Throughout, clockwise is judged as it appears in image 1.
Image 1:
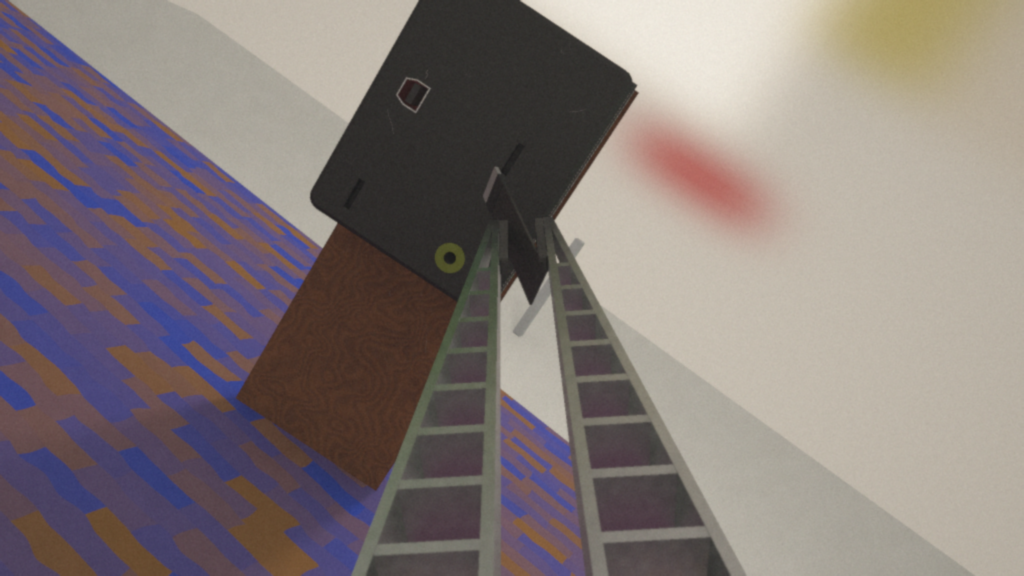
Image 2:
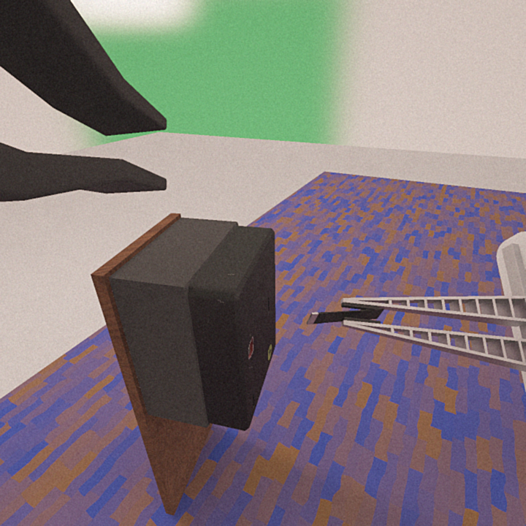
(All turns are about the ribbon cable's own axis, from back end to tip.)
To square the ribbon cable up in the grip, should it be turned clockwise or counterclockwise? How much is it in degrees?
25° counterclockwise
